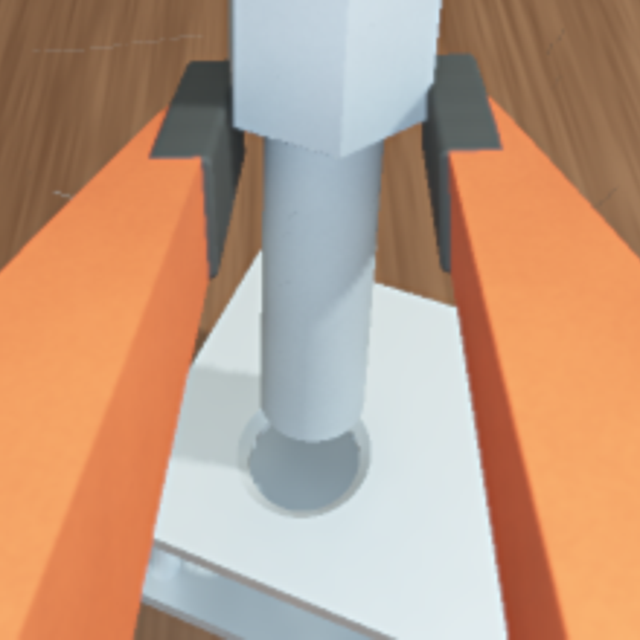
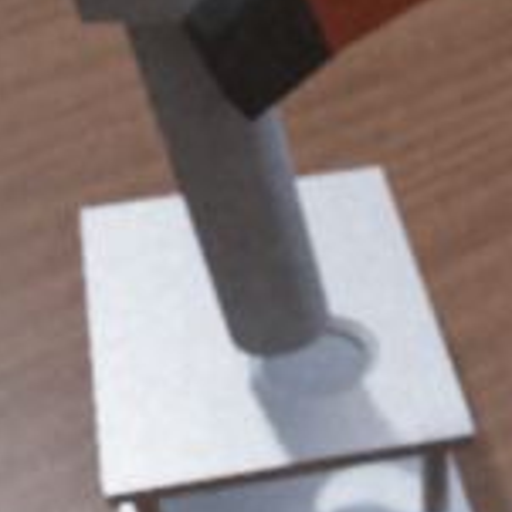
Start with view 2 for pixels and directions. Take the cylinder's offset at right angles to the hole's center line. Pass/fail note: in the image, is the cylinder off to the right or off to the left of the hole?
Off to the left
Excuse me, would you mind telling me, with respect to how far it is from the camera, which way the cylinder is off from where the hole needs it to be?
Too near the camera
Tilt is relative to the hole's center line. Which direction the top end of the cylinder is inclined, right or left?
It is inclined to the left.
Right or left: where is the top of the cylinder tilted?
left
